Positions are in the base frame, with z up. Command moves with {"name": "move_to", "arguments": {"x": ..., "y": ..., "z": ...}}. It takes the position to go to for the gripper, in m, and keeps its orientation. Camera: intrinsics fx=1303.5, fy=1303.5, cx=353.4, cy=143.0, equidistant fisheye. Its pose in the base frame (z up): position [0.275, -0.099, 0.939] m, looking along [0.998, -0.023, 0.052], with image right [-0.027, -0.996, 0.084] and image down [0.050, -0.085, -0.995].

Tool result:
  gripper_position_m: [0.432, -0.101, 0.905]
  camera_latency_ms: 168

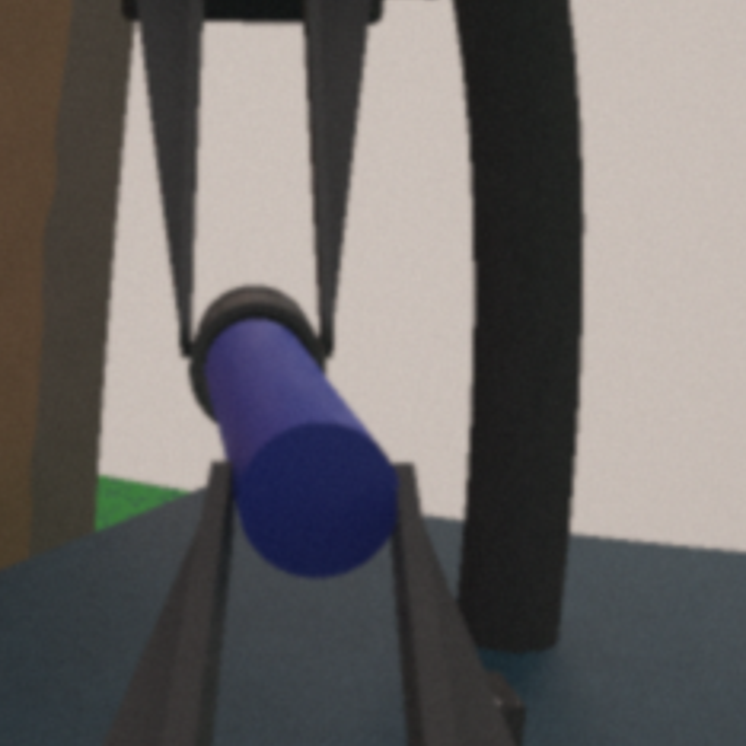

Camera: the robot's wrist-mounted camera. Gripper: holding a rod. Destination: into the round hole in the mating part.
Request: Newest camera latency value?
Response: 168 ms

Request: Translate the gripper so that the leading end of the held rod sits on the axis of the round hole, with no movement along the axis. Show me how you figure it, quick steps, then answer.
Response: Now at [0.432, -0.101, 0.905]
Move by [0.000, -0.001, -0.003]
x: 0.432 + 0.000 = 0.432
y: -0.101 - 0.001 = -0.102
z: 0.905 - 0.003 = 0.902
Answer: {"name": "move_to", "arguments": {"x": 0.432, "y": -0.102, "z": 0.902}}
